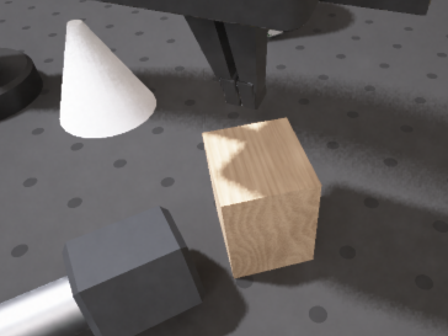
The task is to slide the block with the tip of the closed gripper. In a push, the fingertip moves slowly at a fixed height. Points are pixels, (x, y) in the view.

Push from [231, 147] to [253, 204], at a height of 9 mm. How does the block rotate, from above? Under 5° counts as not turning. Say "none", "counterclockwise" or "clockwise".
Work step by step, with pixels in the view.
In the view, it goes mostly down.
The center of mass is at [259, 199]. Projected to the push's height, it's at [261, 222].
The push's line passes through the center of mass.
Pushing down, through the center of mass, slides it with almost no turn.
Answer: none
